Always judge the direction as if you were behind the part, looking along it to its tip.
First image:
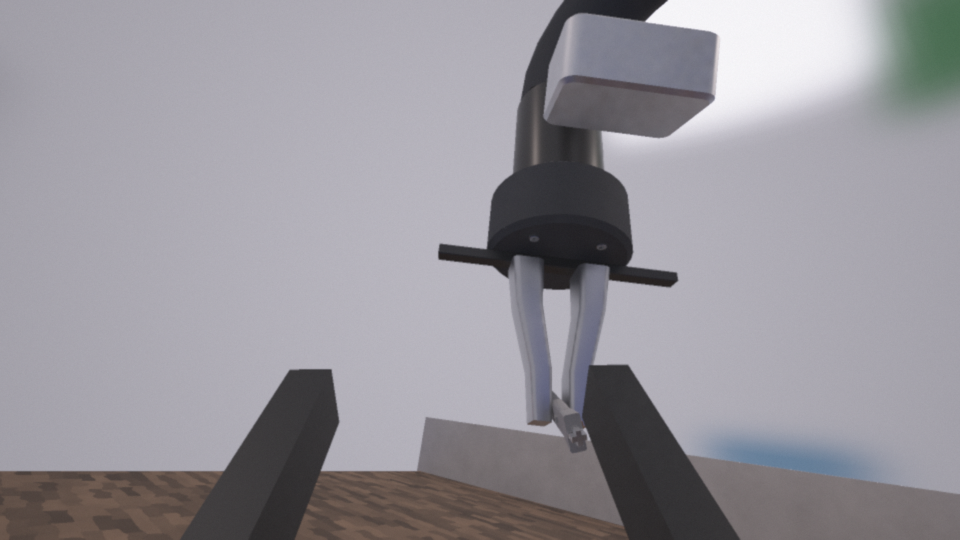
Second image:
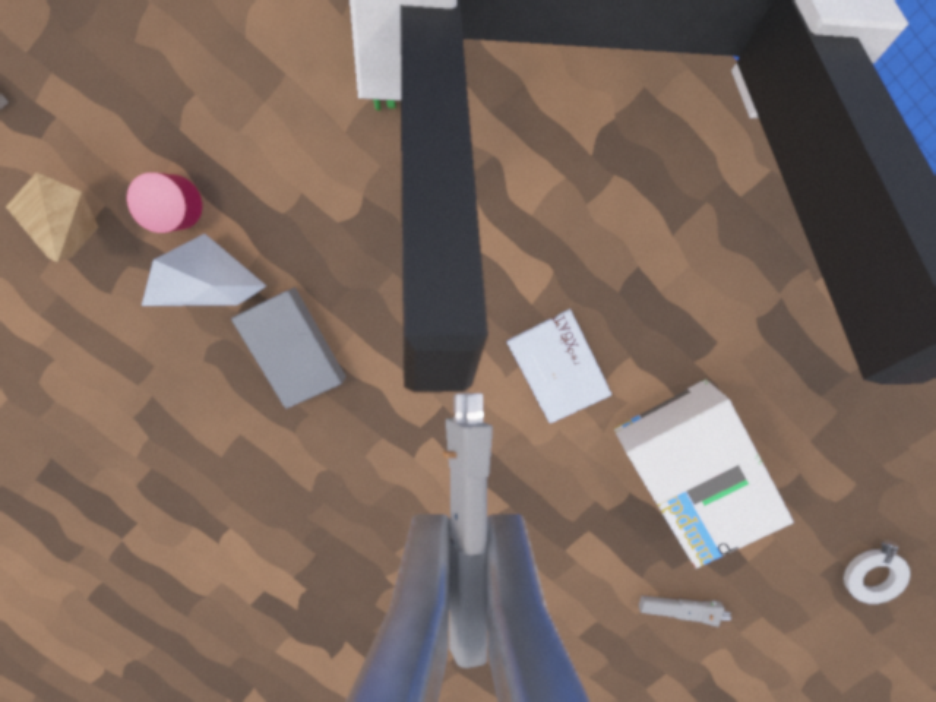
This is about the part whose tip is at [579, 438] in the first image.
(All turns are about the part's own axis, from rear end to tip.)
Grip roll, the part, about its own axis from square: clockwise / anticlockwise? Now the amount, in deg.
18° clockwise

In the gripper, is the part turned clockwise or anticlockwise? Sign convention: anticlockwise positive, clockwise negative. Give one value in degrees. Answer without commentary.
-18
